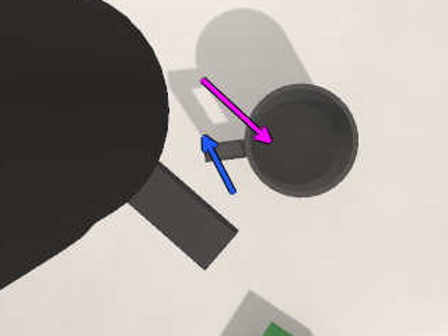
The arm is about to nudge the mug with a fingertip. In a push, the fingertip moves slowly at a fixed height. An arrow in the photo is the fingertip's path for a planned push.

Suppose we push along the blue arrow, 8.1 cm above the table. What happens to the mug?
It slides, and turns clockwise by about 20° (seen from above).
